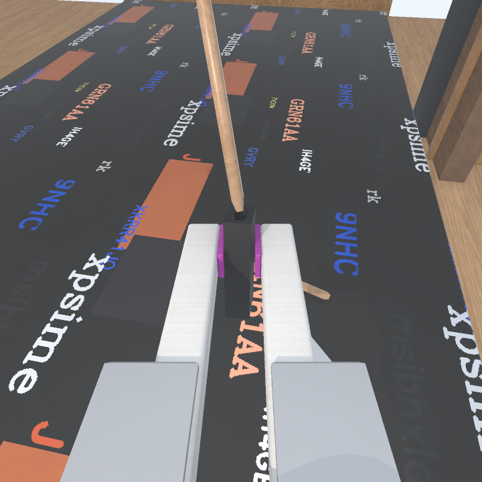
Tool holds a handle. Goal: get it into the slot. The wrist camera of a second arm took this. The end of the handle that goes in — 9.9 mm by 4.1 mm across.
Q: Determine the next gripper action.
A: Tilt the handle's rear end 10° to the right and 12° toward the viewer, pivoting on its leading end. Turn it 7° clockwise, as seen from its rear end. Move the handle 2.5 mm away from the viewer. Then slide it straight in.
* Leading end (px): [239, 209]
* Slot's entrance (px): [240, 213]
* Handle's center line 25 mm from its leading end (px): [226, 134]
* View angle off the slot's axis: 66°
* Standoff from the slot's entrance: 2.6 mm
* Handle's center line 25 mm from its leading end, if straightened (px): [240, 135]
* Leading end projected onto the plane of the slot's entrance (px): [239, 216]
